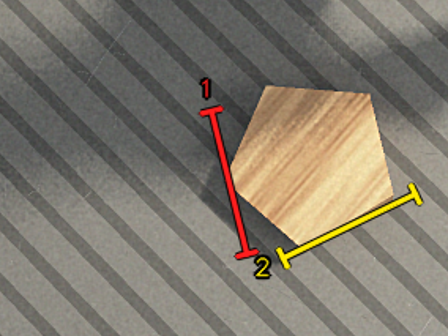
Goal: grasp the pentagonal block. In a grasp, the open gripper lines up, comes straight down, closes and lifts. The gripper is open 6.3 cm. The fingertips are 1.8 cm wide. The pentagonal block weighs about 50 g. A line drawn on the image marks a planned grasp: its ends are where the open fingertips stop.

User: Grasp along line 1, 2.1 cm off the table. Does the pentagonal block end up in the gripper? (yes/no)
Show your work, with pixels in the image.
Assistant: Open fingertips: [211, 111] and [246, 254]
Way in: clear.
The fingers overlap it by 0.4 cm from their tips.
They meet a corner or a slope.
That's too steep for friction to hold.
Answer: no
